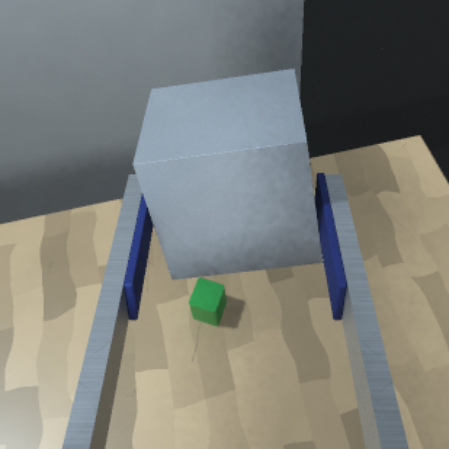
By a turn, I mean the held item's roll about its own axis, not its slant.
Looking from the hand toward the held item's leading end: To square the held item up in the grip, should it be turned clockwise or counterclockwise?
Clockwise

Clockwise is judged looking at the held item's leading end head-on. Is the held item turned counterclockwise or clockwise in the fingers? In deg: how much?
Clockwise, 10°

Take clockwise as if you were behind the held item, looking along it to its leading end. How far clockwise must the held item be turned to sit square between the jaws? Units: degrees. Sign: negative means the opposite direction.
+10

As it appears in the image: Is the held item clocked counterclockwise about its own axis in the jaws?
Yes
